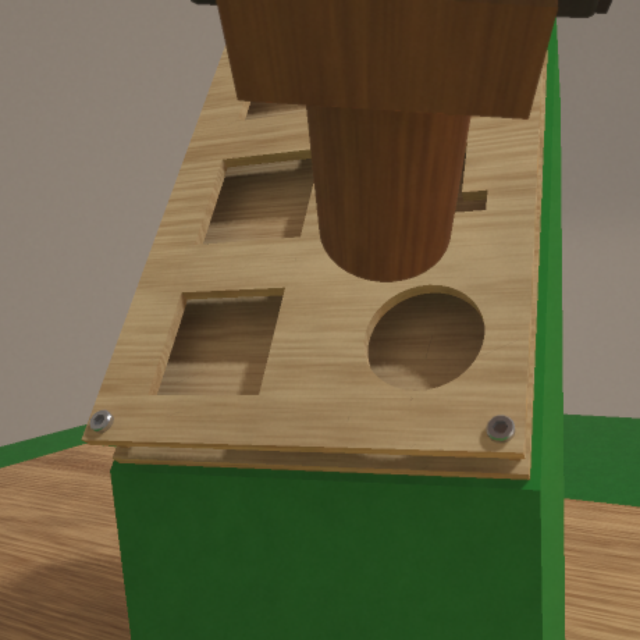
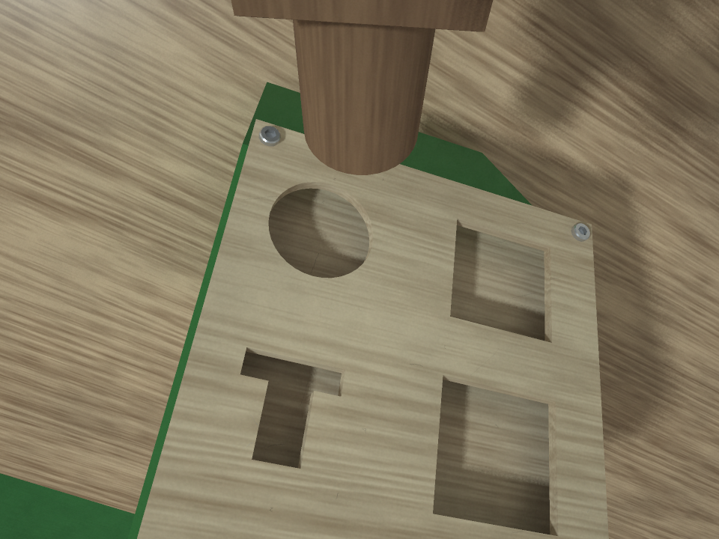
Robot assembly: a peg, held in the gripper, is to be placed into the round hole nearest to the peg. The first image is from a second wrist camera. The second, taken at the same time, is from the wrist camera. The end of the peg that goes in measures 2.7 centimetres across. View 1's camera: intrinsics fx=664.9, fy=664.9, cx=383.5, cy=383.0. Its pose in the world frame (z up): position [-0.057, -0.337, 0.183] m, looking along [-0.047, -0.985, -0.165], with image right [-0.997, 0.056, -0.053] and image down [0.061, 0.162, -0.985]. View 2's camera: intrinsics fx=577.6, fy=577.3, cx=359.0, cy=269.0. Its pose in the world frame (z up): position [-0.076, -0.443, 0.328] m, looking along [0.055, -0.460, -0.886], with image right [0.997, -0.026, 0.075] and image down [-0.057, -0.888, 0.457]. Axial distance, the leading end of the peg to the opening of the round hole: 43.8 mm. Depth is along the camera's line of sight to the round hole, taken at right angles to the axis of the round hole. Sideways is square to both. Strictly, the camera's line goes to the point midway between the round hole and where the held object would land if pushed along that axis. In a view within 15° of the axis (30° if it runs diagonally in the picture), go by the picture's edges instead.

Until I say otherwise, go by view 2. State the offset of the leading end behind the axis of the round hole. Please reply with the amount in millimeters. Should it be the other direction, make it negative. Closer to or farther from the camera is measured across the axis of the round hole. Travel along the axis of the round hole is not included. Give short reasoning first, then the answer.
View 2: leading end at (361, 134), round hole at (322, 228)
View 1: leading end at (385, 234), round hole at (422, 335)
Let g be the gap along the axis, d the offset away from view 2's camera, and s the offset to the right in view 2
s ≈ -2.4 mm
In view 2 it looks 24.3 mm out along the axis: 0.52 g + 0.85 d + 0.01 s = 24.3
In view 1 it looks 22.3 mm out along the axis: 0.56 g - 0.64 d + 0.52 s = 22.3
Solving: g = 44.0 mm, d = 1.7 mm
=> 1.7
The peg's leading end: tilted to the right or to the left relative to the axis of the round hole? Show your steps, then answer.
Leading end at (361, 134)
30 mm back along its center line: (364, 31)
If it were straight, that would be at (407, 41)
The difference has a component of 43.0 px to the left
At about 5.22 px/mm, that's 43.0 / 5.22 = 8.2 mm
Its back end leans asin(8.2 / 30) = 16° that way, so its leading end points to the right
=> right
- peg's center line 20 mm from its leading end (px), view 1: (387, 161)
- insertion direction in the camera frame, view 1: [0.26, 0.46, 0.85]
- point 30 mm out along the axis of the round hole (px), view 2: (350, 175)
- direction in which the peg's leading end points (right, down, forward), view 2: [-0.02, 0.45, 0.89]
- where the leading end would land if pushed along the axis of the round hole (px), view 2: (317, 220)
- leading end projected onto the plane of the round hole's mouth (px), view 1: (428, 342)
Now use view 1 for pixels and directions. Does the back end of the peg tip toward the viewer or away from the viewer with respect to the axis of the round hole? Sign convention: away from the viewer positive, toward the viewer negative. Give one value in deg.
-7
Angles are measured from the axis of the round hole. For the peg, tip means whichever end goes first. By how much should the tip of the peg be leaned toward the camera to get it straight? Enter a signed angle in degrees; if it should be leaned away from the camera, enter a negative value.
7°
